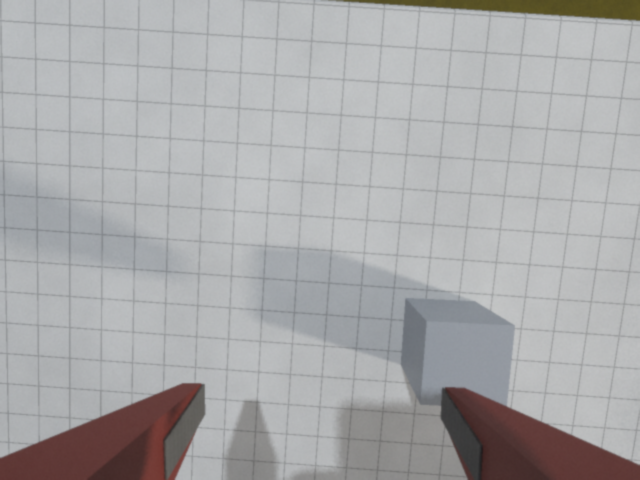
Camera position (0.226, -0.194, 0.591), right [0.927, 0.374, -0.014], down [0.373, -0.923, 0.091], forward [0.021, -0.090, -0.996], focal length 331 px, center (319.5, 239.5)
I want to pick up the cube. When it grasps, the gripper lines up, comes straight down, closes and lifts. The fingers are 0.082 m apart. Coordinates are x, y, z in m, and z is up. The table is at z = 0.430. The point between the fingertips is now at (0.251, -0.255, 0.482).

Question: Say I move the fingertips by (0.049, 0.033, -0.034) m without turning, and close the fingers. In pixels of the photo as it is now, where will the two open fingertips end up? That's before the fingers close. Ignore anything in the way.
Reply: (359, 329) and (544, 332)

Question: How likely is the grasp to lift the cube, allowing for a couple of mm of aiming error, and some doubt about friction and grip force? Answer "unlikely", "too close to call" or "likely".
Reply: likely
